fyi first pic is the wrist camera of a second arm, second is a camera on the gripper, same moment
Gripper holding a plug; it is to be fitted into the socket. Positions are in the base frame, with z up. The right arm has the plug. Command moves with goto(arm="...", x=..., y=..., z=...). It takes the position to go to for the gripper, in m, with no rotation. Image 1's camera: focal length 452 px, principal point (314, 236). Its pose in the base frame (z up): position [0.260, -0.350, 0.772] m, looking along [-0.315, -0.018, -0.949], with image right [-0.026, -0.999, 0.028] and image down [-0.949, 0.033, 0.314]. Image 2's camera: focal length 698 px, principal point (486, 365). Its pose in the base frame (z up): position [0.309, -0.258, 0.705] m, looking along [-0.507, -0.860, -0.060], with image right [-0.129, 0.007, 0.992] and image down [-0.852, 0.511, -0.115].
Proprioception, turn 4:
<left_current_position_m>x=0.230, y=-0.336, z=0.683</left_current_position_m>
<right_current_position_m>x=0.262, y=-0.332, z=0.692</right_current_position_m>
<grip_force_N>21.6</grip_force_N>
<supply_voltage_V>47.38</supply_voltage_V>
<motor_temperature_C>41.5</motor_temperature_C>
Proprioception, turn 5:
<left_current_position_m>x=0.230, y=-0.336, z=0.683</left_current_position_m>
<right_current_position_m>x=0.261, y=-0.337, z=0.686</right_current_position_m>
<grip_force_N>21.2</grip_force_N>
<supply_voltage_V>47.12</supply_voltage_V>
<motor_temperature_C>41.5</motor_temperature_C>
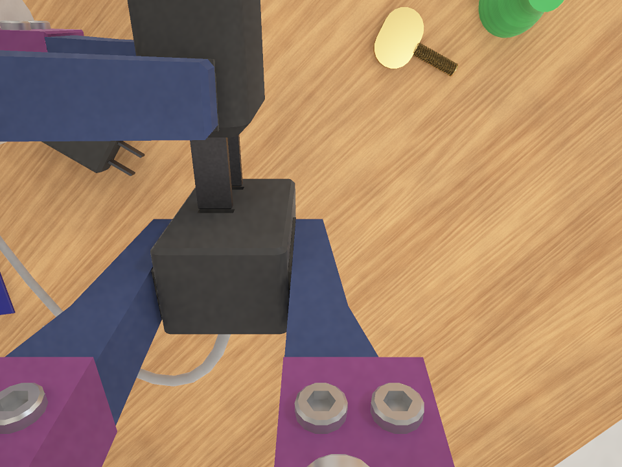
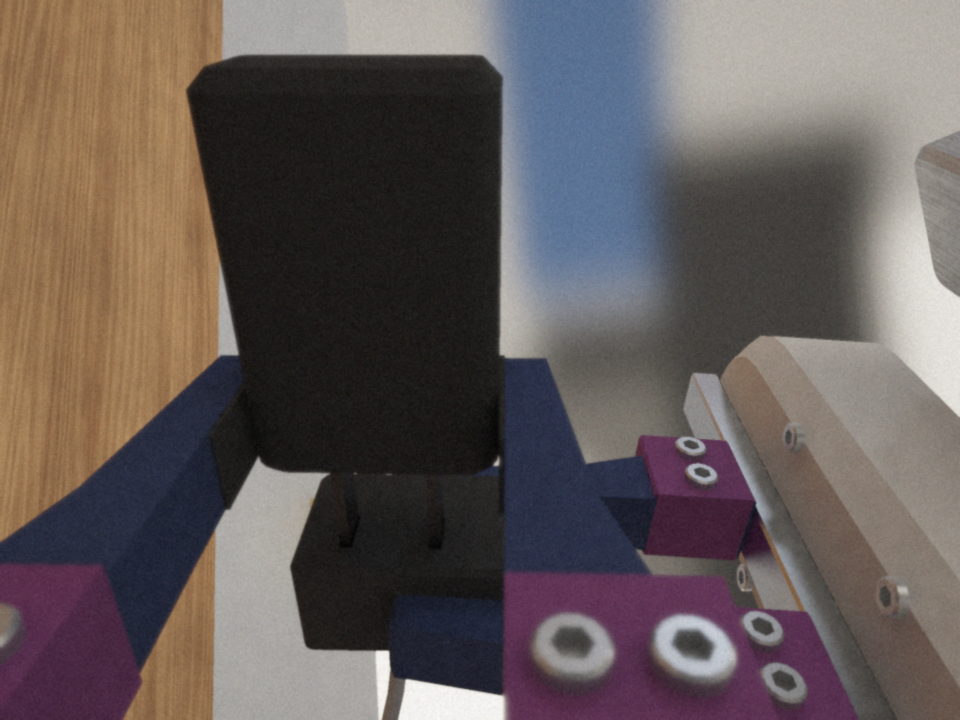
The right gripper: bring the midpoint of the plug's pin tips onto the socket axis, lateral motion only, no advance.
goto(arm="right", x=0.261, y=-0.337, z=0.686)
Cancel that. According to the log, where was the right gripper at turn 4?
x=0.262, y=-0.332, z=0.692
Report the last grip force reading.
21.2 N
